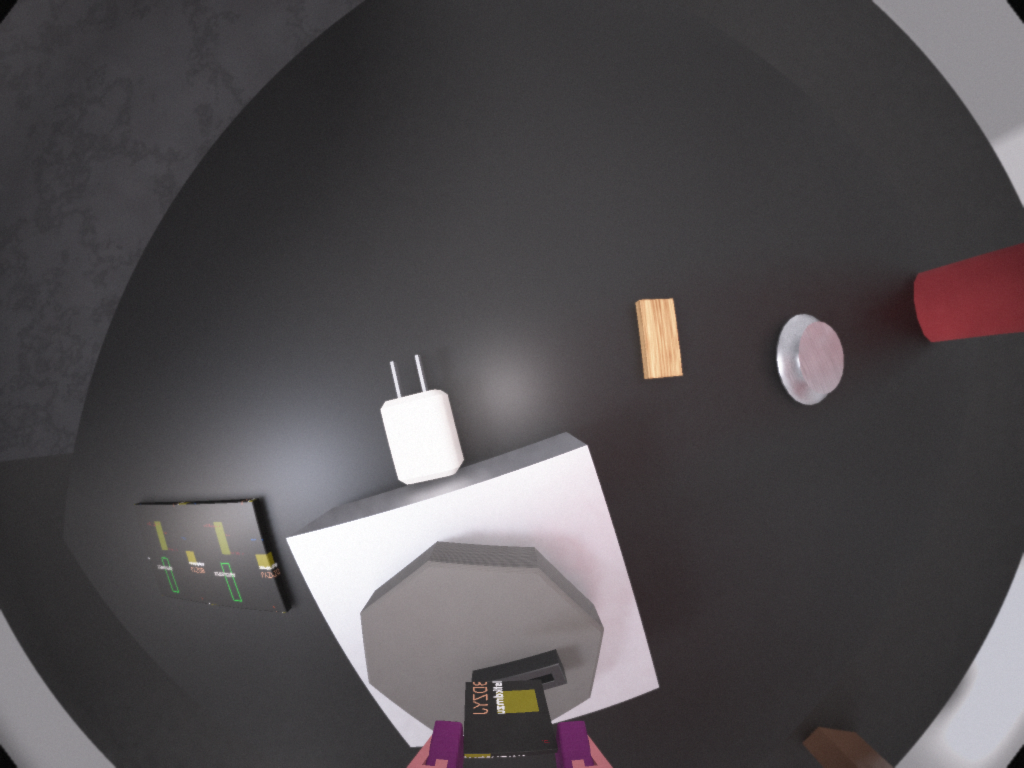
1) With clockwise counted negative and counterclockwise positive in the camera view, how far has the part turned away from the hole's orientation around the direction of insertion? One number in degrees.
-19.5°
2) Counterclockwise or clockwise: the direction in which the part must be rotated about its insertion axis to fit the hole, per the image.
counterclockwise
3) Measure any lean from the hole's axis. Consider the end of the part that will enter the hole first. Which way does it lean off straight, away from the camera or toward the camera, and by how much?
Away from the camera, 1.5°
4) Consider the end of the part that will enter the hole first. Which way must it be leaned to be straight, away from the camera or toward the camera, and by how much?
Toward the camera, 1.5°
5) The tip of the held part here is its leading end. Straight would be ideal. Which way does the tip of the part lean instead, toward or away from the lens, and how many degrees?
Away from the lens, 1.5°
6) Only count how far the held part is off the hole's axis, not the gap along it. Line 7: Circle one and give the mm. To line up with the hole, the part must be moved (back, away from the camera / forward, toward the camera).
Back, away from the camera, 15.8 mm
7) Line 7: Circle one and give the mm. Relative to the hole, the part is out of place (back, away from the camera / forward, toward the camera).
Forward, toward the camera, 15.8 mm
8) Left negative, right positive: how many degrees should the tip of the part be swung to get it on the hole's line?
3.6°
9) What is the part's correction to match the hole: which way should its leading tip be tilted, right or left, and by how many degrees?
Right, 3.6 degrees
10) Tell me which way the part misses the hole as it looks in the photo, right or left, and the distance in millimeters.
Left, 5.4 millimeters
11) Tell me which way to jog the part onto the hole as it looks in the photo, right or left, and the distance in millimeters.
Right, 5.4 millimeters
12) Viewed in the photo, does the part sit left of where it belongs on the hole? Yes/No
Yes
